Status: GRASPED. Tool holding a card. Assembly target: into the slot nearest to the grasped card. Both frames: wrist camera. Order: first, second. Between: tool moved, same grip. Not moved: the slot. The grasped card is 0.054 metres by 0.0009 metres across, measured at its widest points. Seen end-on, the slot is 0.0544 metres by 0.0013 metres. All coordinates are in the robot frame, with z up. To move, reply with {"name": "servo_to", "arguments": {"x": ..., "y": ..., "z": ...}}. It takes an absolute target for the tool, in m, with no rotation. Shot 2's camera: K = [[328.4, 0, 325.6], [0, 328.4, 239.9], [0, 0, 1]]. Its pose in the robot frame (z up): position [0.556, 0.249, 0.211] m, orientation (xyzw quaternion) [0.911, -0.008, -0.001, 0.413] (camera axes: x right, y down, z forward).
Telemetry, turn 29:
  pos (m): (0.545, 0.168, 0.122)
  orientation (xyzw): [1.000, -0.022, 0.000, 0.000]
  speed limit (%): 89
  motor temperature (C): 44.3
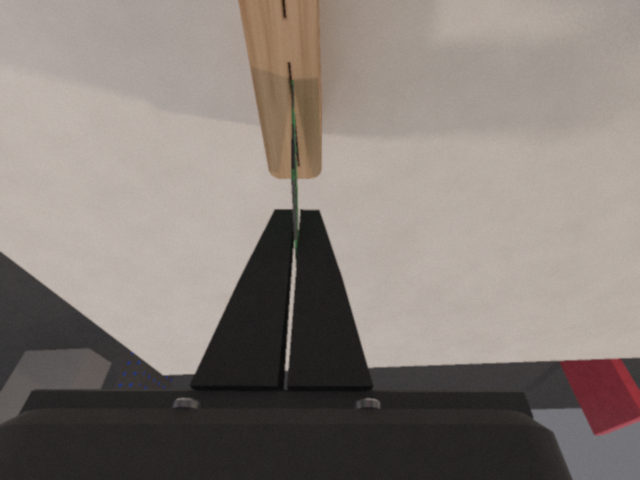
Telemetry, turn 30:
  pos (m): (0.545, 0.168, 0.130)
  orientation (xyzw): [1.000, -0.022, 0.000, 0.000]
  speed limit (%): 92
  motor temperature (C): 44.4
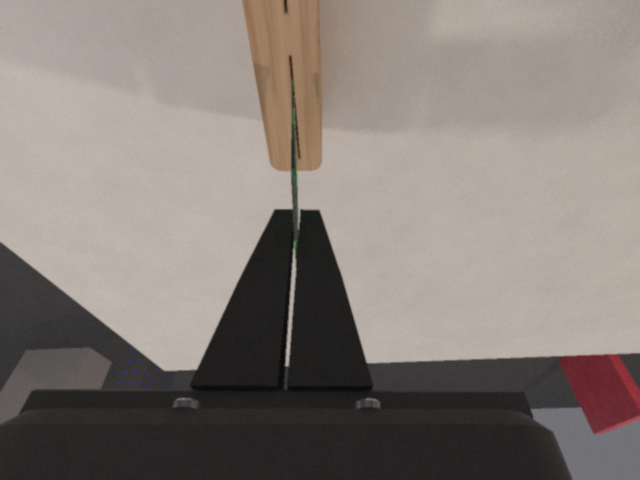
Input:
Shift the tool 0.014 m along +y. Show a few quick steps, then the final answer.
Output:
Now at (0.545, 0.168, 0.130)
Move by (0.000, 0.014, 0.000)
x: 0.545 + 0.000 = 0.545
y: 0.168 + 0.014 = 0.182
z: 0.130 + 0.000 = 0.130
So: {"name": "servo_to", "arguments": {"x": 0.545, "y": 0.182, "z": 0.130}}
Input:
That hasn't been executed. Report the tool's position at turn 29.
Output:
(0.545, 0.168, 0.122)
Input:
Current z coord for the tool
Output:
0.130 m
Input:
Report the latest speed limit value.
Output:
92%
